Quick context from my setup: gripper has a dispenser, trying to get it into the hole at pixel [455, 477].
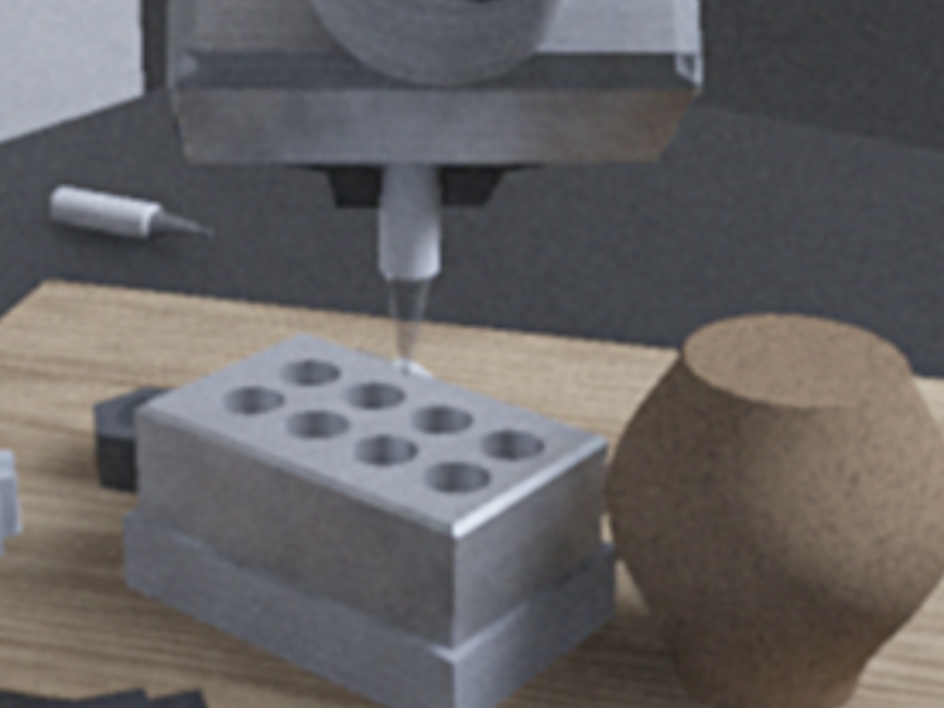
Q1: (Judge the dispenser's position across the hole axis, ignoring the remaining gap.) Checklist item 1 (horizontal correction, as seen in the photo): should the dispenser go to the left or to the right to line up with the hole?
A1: Right

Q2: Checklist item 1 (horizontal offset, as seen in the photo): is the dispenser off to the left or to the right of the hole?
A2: Left

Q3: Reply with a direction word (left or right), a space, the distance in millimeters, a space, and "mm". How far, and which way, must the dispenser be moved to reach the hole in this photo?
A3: right 11.5 mm
